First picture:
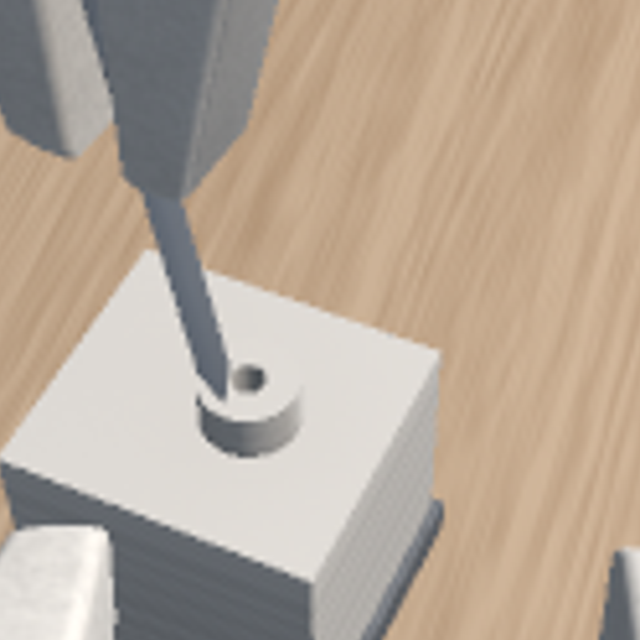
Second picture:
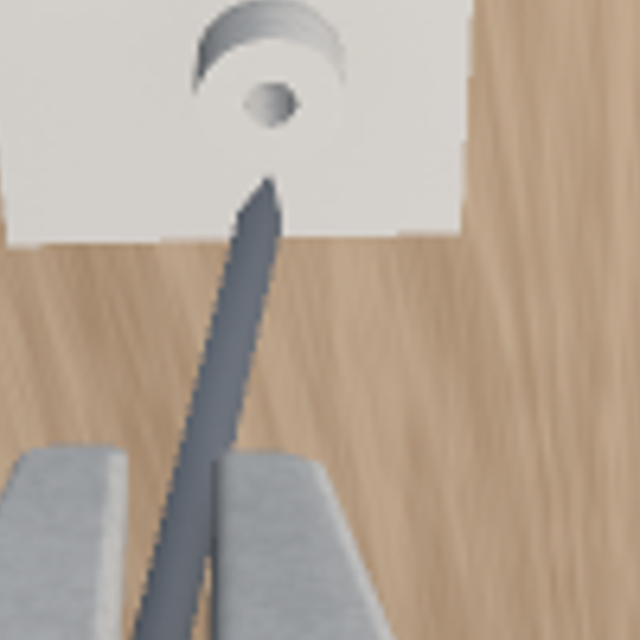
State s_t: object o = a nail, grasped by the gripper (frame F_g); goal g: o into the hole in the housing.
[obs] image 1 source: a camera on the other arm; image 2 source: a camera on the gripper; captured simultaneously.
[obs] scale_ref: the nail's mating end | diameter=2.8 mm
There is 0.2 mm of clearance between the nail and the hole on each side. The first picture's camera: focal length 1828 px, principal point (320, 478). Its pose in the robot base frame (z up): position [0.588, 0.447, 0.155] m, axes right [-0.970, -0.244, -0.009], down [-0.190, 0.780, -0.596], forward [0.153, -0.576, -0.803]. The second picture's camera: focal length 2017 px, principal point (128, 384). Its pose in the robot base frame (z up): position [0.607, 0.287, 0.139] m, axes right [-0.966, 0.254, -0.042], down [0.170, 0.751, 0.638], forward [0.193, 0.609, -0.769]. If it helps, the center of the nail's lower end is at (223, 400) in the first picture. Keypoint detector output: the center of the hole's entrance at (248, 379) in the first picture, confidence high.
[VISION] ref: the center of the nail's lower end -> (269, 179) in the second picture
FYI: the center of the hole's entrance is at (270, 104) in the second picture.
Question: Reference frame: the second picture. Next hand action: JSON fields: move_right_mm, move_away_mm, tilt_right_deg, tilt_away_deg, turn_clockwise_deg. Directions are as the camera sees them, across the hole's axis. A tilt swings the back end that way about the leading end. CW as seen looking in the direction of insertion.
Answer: {"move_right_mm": 0.2, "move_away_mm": -4.2, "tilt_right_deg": 9, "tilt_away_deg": -2, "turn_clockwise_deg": 0}
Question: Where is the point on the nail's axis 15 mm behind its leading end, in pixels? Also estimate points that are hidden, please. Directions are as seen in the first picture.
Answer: (185, 274)
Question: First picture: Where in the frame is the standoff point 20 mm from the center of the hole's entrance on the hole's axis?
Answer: (237, 213)
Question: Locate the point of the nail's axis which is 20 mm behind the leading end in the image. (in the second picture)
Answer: (219, 392)
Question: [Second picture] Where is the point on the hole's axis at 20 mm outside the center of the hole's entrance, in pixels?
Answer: (275, 303)
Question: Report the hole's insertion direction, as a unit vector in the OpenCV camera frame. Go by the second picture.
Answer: [0.04, -0.64, 0.77]
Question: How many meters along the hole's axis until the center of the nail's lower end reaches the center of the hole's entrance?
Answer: 0.002 m
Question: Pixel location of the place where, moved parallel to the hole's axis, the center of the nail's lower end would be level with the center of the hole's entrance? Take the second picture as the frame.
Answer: (269, 162)
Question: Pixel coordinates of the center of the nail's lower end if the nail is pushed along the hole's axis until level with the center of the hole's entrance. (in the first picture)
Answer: (224, 413)
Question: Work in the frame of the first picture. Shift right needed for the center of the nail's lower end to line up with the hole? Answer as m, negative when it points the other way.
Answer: 0.002
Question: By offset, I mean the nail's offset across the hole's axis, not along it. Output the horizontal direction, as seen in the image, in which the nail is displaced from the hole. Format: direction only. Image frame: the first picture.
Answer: left
